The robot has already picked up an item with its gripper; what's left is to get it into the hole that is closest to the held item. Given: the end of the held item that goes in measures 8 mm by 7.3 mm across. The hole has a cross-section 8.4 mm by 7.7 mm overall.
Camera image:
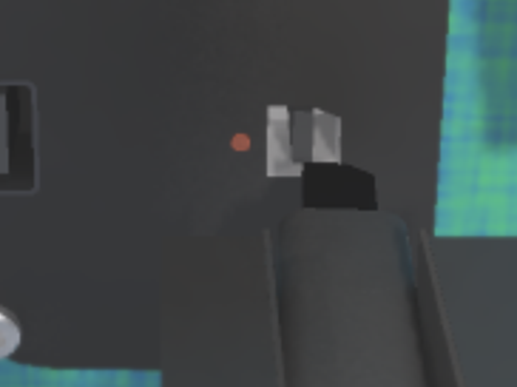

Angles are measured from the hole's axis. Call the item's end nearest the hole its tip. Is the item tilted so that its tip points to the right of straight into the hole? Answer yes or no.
yes

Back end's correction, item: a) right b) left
a

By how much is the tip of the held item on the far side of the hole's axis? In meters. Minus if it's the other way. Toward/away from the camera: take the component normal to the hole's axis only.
0.002

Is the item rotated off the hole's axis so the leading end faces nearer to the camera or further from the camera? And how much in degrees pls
Further, 1.3°

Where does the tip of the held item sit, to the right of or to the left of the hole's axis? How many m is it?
Right, 0.003 m

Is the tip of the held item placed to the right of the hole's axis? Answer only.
Yes

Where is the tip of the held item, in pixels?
(336, 196)

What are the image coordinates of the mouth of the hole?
(303, 142)

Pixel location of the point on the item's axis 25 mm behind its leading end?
(347, 349)

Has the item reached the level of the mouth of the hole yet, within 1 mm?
No

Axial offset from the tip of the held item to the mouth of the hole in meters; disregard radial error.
0.008 m

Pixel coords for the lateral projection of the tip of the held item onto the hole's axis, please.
(307, 182)

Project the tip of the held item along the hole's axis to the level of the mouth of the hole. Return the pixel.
(331, 155)
